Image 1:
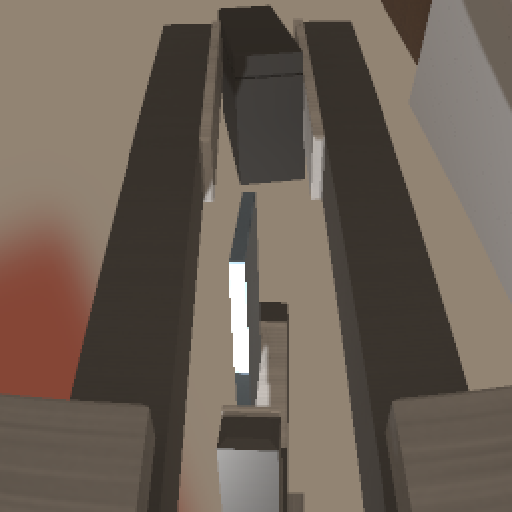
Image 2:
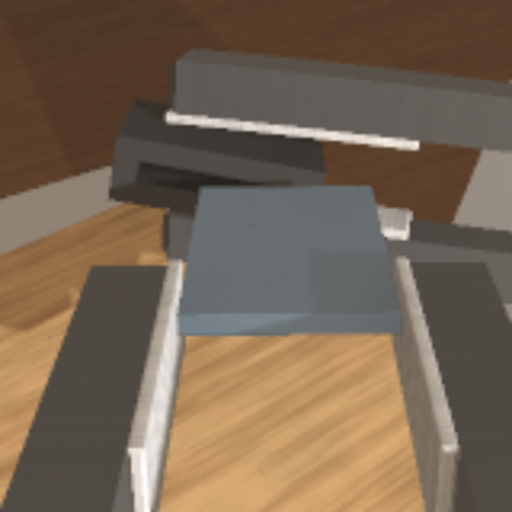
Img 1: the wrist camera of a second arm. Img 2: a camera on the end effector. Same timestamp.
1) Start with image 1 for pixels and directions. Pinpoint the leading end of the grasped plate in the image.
(243, 223)
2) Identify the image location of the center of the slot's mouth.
(259, 142)
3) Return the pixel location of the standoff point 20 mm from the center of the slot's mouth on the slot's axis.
(262, 228)
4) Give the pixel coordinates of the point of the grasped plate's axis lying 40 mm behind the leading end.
(249, 376)
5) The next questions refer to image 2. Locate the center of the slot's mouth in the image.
(215, 186)
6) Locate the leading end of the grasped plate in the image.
(286, 194)
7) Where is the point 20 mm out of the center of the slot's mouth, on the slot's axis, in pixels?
(208, 230)
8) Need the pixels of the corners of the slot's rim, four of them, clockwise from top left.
(137, 162), (297, 191), (293, 210), (134, 181)
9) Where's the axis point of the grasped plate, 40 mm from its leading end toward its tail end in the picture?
(289, 303)
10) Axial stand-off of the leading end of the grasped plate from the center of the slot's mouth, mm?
12 mm
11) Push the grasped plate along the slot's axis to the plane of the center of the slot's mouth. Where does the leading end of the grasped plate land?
(285, 170)
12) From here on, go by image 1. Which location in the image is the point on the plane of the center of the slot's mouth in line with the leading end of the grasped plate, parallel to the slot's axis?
(240, 168)
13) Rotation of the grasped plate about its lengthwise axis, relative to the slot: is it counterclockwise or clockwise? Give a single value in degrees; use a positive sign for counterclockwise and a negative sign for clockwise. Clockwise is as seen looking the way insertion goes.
11
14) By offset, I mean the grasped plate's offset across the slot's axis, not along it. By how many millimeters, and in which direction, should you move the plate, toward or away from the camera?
11 mm away from the camera
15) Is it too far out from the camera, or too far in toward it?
Too far in toward the camera, 11 mm.
